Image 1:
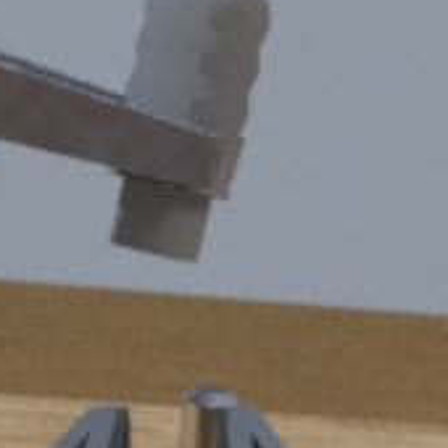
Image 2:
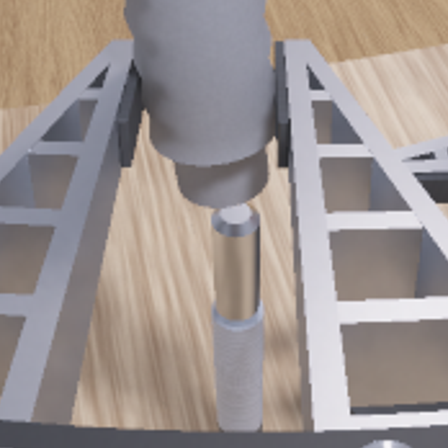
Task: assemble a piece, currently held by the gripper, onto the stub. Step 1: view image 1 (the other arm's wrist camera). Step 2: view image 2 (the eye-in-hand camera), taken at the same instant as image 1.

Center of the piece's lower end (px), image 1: (153, 252)
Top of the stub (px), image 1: (211, 389)
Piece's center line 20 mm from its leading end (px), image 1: (179, 139)
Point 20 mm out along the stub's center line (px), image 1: (223, 277)
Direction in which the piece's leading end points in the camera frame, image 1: [-0.23, 0.97, 0.07]
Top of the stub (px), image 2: (235, 212)
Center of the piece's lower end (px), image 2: (223, 179)
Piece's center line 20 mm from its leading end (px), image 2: (207, 81)
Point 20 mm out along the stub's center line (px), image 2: (234, 139)
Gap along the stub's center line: 22.6 mm
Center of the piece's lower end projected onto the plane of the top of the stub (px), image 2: (226, 262)
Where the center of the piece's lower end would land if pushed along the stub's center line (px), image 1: (142, 377)
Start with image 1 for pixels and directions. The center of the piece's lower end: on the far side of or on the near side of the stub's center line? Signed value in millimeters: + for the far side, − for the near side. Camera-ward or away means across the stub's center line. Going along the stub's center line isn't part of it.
3.5
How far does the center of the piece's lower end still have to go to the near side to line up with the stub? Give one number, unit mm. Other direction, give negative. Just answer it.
3.5
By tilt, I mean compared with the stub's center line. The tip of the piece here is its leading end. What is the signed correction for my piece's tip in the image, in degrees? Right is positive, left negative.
8°
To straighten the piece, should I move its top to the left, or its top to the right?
Top to the left
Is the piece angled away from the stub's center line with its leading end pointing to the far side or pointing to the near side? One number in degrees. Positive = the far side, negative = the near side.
-5
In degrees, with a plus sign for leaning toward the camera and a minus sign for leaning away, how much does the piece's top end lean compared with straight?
-5°
